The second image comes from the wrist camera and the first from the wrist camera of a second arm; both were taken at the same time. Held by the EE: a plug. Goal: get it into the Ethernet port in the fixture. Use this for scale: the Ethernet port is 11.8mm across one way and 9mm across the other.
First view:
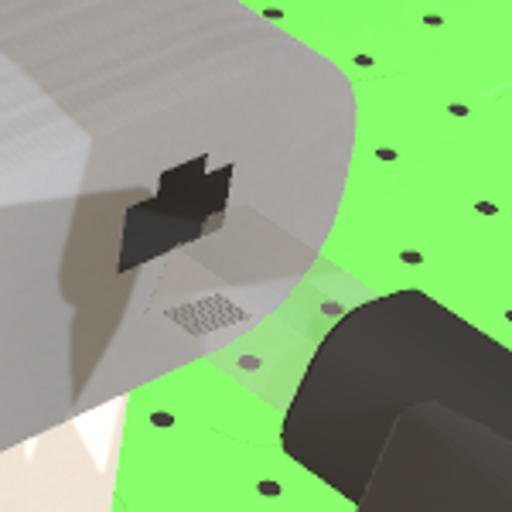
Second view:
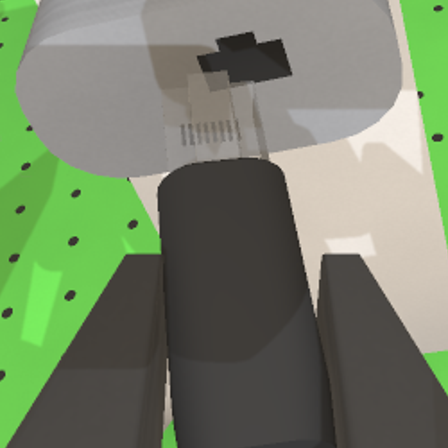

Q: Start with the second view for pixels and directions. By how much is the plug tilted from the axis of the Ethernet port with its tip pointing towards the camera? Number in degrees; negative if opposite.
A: 2
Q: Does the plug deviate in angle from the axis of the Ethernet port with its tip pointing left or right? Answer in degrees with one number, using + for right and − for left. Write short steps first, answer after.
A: Tip at [208, 101]
30 mm back along its center line: [238, 319]
If it were straight, that would be at [197, 315]
The difference has a component of 41.3 px right
At about 10.08 px/mm, that's 41.3 / 10.08 = 4.1 mm
Its tail end leans asin(4.1 / 30) = 8° that way, so its tip points left
=> -8
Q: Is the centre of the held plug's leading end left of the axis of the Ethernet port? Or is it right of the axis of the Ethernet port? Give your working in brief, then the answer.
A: Tip at [208, 101], Ethernet port at [244, 65]
Gap along the axis ≈ 7.5 mm
Pushed straight in, it lands at [209, 62]
Its miss has a component of 35.1 px left
Scale that way ≈ 7.37 px/mm
Offset = 35.1 / 7.37 = 4.8 mm
=> left
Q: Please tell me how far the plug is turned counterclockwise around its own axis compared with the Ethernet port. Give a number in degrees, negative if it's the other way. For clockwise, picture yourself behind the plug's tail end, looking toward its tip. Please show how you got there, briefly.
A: Across its tip, its midline runs from [162, 106] to [252, 97]
Matched to the Ethernet port, that would run from [164, 114] to [251, 89]
So it's rolled about 15° clockwise
=> -15
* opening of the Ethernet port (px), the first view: [175, 218]
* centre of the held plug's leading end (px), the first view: [200, 265]
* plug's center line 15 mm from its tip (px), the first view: [347, 367]
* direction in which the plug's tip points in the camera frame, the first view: [-0.66, -0.55, 0.51]
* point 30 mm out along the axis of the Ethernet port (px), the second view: [245, 253]
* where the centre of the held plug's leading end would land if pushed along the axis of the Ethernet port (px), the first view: [137, 218]
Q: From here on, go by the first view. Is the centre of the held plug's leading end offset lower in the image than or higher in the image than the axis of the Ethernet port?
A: lower
